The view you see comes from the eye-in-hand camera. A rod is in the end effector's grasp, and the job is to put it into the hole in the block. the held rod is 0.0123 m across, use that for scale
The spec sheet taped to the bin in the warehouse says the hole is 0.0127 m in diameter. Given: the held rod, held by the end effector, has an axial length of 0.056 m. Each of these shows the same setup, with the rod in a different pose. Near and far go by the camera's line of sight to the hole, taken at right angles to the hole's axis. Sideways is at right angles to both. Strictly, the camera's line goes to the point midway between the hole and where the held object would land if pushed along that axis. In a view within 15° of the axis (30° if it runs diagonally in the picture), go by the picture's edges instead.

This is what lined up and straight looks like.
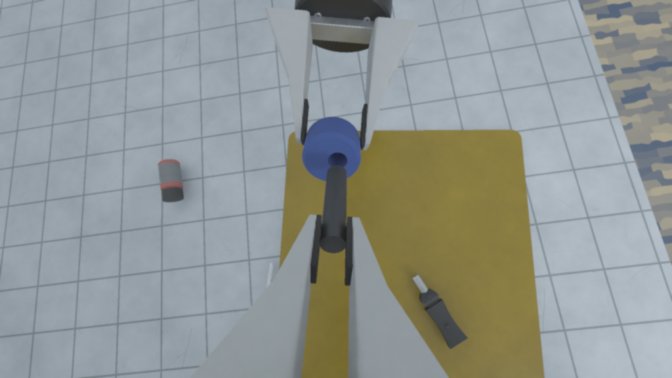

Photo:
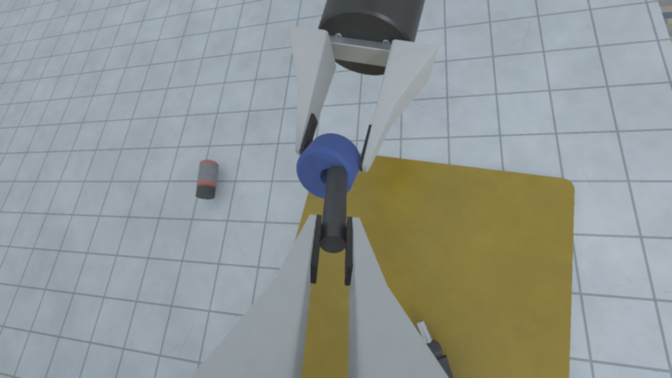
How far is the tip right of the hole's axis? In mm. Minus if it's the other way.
3

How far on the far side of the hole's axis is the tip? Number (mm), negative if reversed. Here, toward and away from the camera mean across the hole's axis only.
-7
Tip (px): x=336, y=173
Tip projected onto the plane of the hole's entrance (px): x=337, y=172
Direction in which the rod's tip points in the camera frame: [0.04, -0.63, 0.78]
